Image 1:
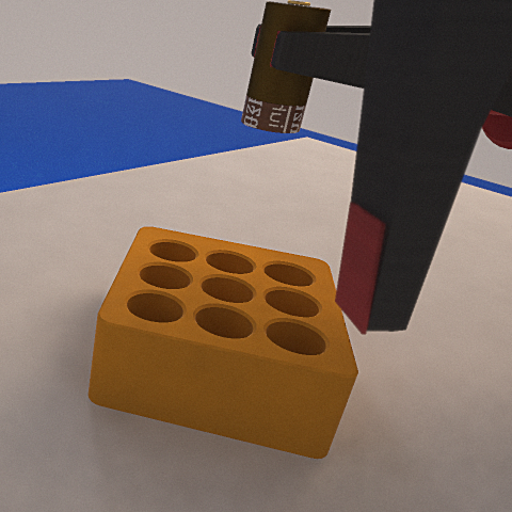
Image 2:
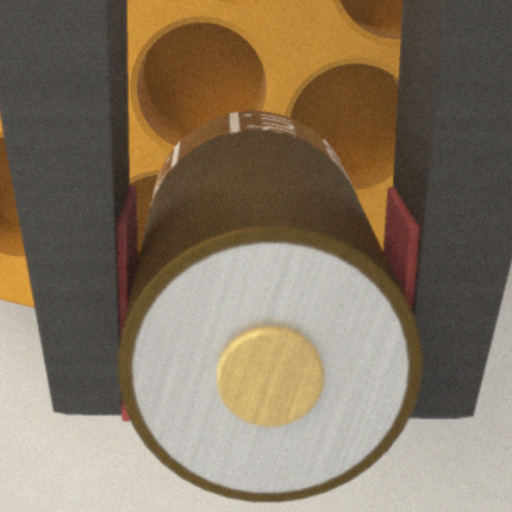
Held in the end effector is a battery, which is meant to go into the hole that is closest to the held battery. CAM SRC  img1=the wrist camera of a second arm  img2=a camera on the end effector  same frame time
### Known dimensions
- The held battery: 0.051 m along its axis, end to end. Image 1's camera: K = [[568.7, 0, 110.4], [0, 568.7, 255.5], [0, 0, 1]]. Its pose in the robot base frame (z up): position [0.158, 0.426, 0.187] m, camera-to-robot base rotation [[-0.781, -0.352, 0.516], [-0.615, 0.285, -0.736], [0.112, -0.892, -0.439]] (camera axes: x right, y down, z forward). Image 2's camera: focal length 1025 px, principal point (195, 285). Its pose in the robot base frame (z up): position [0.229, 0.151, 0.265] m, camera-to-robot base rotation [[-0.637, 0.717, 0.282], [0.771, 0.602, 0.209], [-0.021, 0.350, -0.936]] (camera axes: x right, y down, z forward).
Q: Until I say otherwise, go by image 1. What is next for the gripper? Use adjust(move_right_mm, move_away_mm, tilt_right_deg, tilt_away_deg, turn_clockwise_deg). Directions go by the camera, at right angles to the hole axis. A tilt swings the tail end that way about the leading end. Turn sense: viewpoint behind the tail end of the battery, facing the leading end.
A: adjust(-2.0, 7.6, 0, 0, 0)
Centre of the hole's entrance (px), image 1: (227, 287)
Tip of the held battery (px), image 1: (269, 126)
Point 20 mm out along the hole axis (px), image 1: (235, 254)
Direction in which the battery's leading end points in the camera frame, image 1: [-0.11, 0.89, 0.44]
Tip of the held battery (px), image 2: (251, 209)
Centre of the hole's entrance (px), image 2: (201, 90)
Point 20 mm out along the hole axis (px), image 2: (200, 107)
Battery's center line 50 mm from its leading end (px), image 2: (269, 373)
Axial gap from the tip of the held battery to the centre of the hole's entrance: 8.78 cm
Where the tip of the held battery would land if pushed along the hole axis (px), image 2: (238, 92)
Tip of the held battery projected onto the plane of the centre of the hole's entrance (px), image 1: (229, 295)
